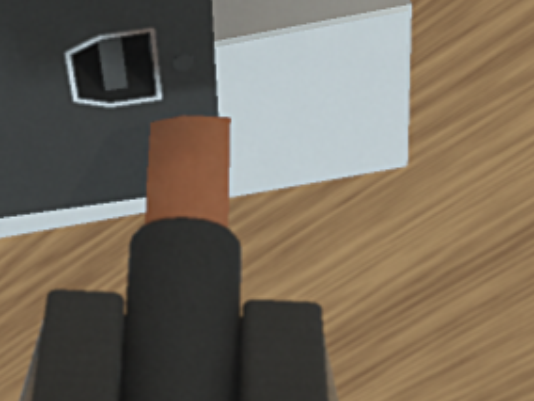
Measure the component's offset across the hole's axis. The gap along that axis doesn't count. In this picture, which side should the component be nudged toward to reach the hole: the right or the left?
It should be nudged toward the left.
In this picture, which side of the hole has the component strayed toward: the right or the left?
It has strayed toward the right.
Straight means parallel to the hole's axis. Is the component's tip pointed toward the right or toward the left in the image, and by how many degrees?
Toward the right, 10°
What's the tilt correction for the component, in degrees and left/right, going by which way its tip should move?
10° left
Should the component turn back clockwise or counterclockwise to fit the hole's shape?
counterclockwise
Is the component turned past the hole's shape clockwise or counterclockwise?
clockwise
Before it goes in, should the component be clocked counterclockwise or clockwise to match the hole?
counterclockwise
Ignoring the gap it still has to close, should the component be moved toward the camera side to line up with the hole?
Yes
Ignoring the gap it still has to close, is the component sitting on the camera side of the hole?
No
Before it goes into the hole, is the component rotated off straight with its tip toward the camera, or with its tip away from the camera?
It's rotated with its tip toward the camera.
